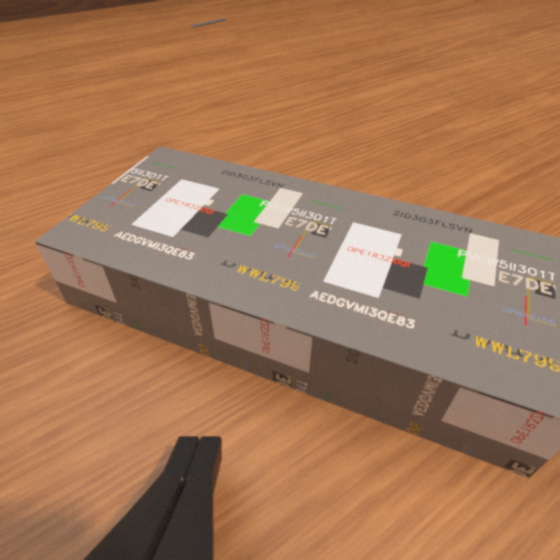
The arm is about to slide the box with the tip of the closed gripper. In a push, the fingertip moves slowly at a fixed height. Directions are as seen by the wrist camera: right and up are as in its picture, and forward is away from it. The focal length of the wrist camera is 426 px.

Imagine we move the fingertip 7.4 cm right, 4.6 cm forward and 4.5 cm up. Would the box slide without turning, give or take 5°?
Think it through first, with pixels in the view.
The push goes from (200, 447) to (384, 306).
In the view, it goes mostly right.
The center of mass is at (301, 273). Projected to the push's height, it's at (301, 283).
The push's line passes below the center of mass.
Pushing right, below the center of mass, turns it counterclockwise.
Answer: No.
